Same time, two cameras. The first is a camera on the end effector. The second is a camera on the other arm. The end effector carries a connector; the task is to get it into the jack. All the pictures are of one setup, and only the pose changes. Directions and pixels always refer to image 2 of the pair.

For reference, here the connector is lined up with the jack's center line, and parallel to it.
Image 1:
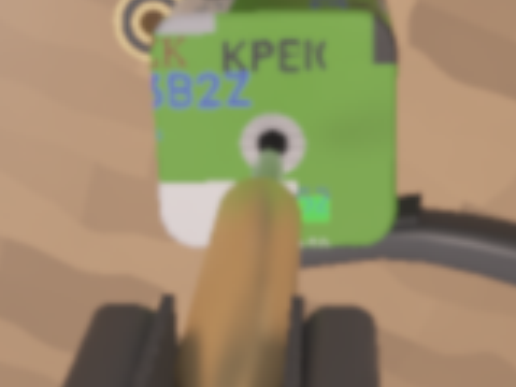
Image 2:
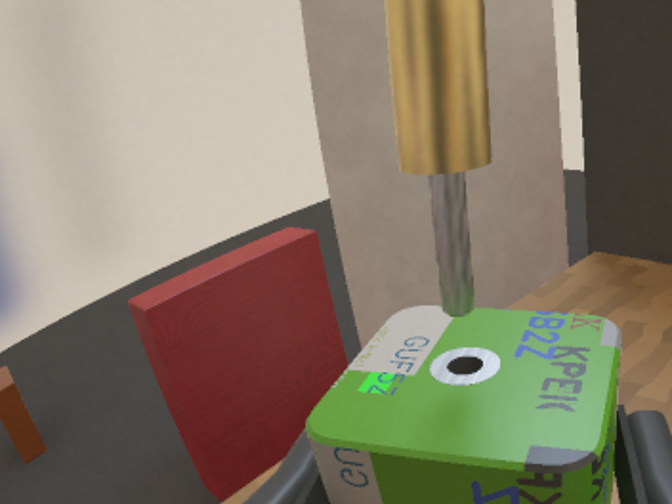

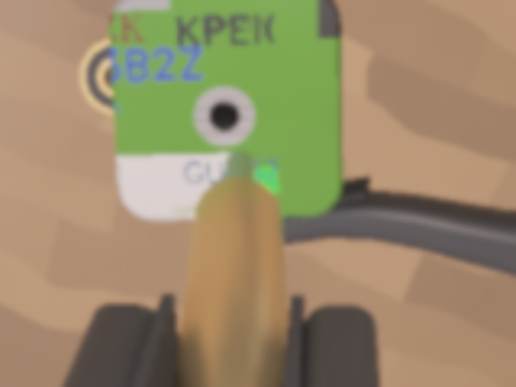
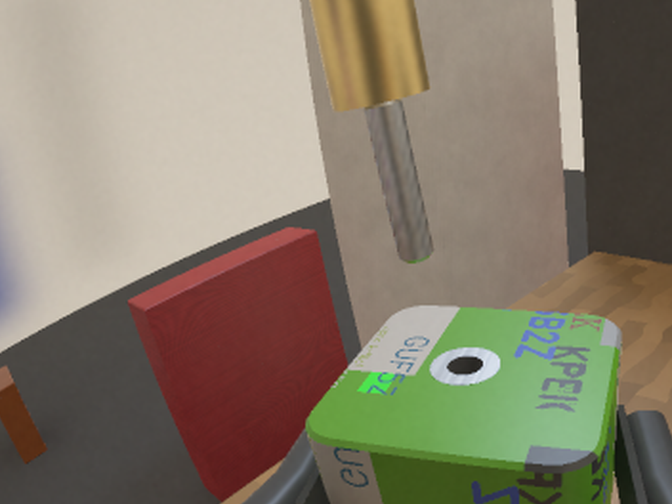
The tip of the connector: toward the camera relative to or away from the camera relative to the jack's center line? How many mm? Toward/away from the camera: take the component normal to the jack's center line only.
Toward, 1.7 mm
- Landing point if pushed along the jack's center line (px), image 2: [433, 376]
